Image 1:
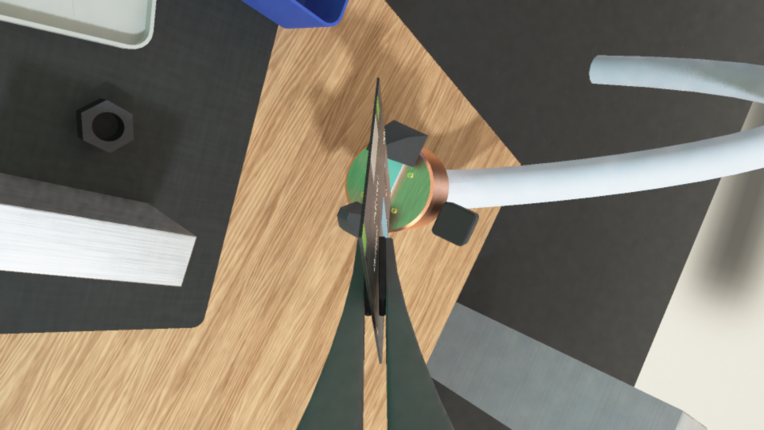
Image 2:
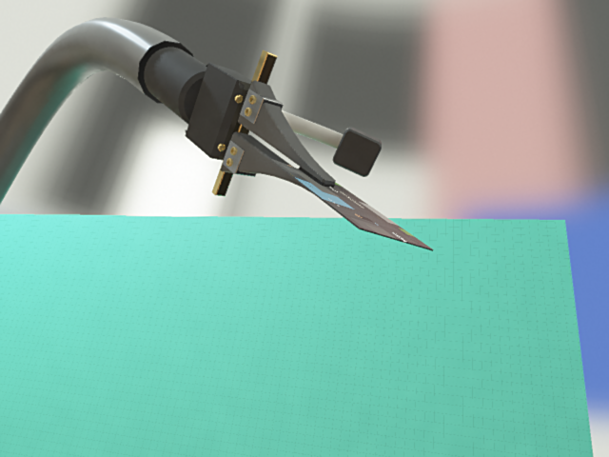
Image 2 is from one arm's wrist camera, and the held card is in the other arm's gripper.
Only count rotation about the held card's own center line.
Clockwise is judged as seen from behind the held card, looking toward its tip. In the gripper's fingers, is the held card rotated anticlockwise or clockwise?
anticlockwise
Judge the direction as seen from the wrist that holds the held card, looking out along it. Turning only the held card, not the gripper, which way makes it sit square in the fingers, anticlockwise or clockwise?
clockwise
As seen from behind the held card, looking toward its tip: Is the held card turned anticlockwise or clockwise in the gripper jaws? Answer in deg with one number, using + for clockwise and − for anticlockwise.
-5.6
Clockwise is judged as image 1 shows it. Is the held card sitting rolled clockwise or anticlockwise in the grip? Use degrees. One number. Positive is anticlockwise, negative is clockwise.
5.6
